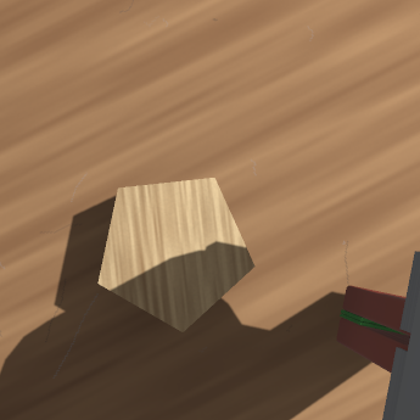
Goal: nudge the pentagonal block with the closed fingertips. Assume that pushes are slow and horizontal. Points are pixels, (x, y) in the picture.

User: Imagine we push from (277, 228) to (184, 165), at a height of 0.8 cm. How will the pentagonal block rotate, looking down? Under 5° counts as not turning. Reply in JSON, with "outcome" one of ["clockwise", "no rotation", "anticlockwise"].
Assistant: {"outcome": "anticlockwise"}
